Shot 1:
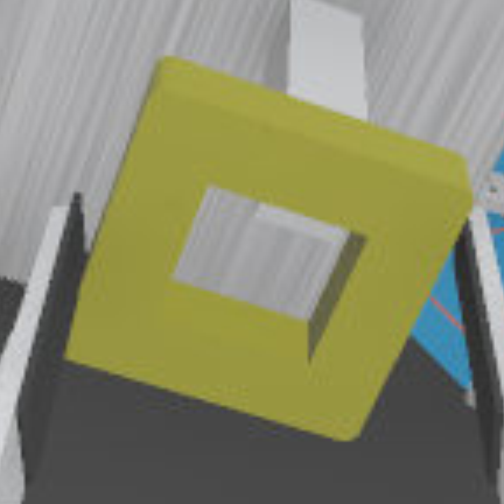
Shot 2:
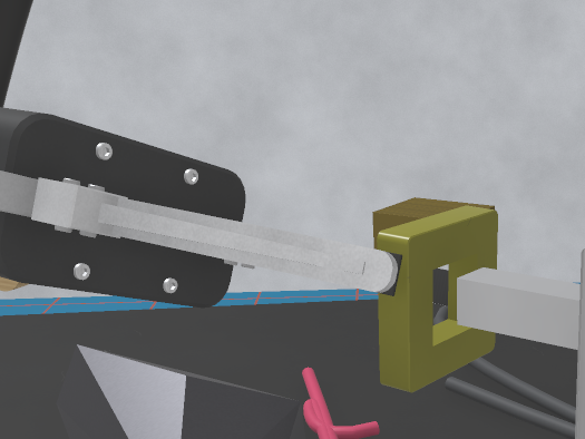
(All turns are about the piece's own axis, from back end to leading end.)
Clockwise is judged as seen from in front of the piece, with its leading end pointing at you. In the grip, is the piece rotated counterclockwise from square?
yes

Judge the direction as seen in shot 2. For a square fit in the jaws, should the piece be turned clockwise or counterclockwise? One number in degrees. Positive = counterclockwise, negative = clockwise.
-21
